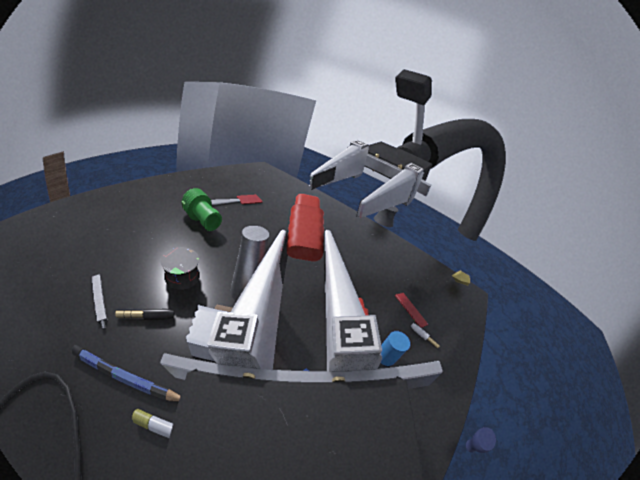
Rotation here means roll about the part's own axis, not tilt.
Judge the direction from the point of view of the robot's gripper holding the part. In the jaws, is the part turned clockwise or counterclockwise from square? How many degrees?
clockwise, 15.3°
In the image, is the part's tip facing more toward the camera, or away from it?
away
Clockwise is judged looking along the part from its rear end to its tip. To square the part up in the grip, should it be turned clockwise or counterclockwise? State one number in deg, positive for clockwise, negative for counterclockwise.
-15.3
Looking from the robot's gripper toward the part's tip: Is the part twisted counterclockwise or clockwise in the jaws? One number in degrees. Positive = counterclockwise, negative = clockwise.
-15.3
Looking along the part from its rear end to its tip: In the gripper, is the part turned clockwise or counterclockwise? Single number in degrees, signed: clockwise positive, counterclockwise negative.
15.3
